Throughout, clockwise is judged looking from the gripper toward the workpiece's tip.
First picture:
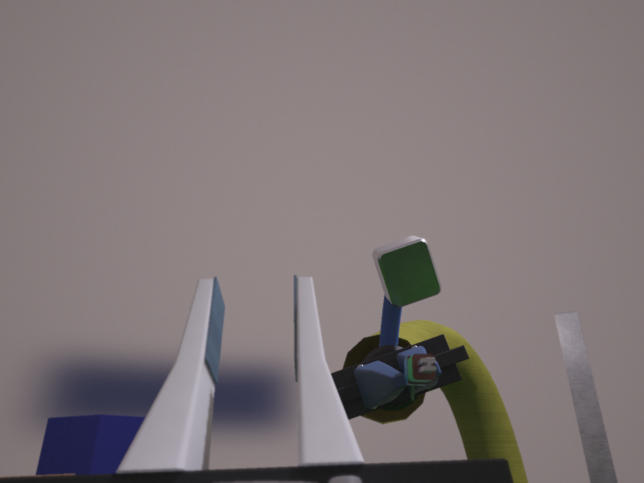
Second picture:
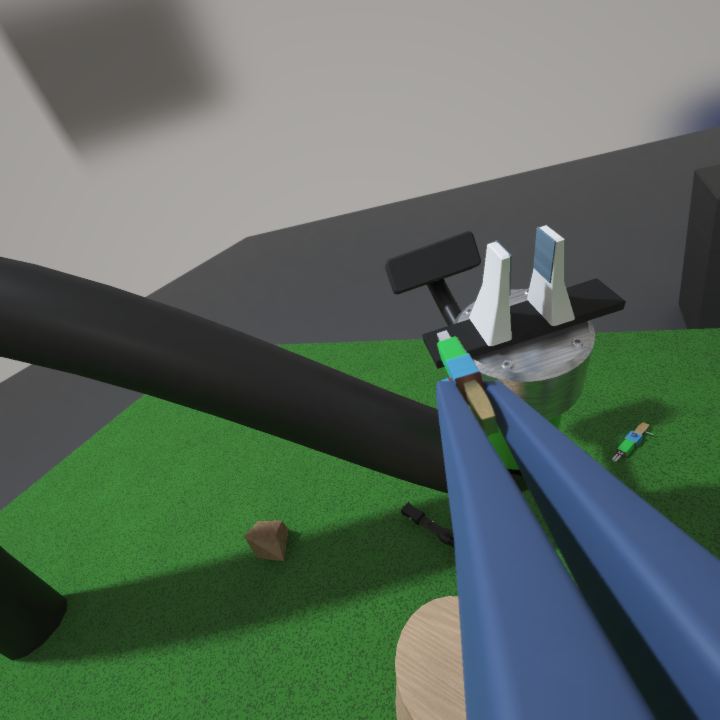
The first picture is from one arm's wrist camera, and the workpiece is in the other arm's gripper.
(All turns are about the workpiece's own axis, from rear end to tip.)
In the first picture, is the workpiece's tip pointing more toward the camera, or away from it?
toward
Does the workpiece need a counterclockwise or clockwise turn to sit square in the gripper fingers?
clockwise
